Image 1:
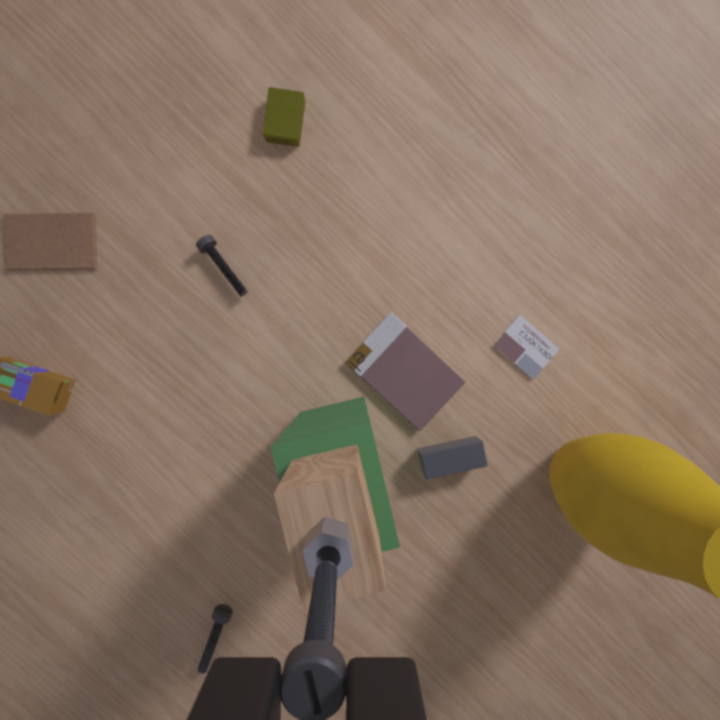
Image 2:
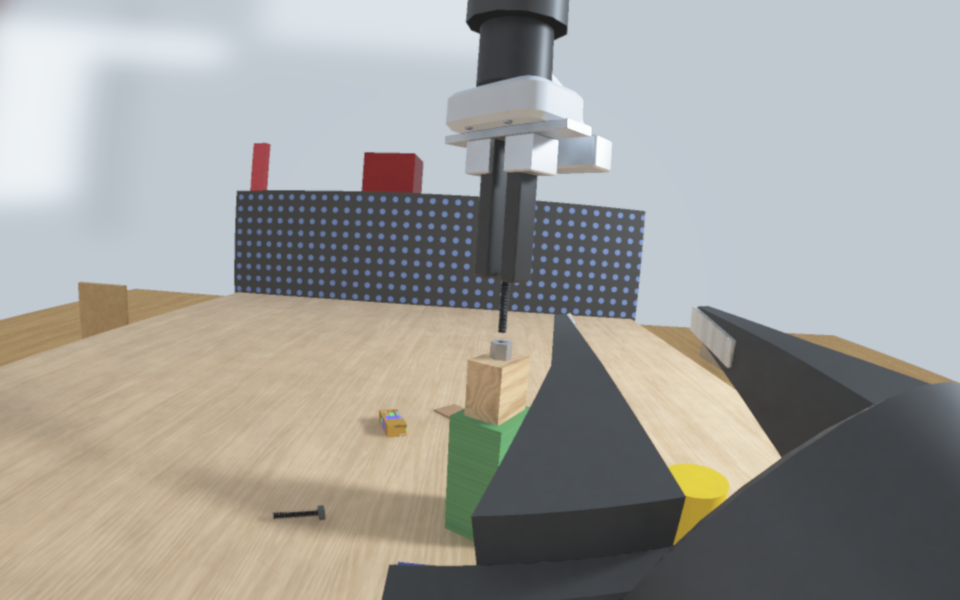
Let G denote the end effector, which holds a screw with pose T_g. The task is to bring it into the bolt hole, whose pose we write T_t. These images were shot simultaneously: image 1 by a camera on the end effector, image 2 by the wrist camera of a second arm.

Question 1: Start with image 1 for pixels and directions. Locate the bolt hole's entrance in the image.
[328, 557]

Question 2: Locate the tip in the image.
[326, 571]

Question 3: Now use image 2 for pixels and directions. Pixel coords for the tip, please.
[501, 332]

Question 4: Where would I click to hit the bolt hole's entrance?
[501, 341]

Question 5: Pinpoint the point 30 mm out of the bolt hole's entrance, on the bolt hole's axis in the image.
[505, 296]

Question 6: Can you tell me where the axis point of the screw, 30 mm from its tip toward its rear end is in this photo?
[505, 286]

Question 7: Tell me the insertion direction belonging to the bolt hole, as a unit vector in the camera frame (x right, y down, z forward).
[-0.06, 0.99, 0.15]

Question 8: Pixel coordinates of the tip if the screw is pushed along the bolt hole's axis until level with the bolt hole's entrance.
[501, 341]

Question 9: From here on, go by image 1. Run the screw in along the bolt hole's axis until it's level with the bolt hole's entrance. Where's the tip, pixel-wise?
[328, 559]
